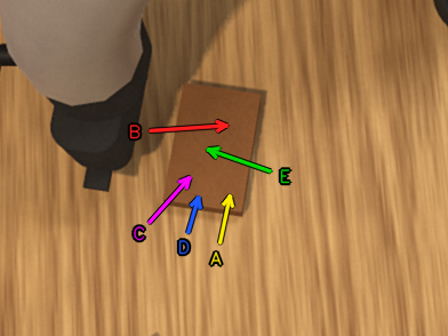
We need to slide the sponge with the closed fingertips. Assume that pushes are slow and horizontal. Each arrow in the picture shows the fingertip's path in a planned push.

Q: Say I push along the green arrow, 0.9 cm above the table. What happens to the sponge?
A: It slides along with almost no turn.
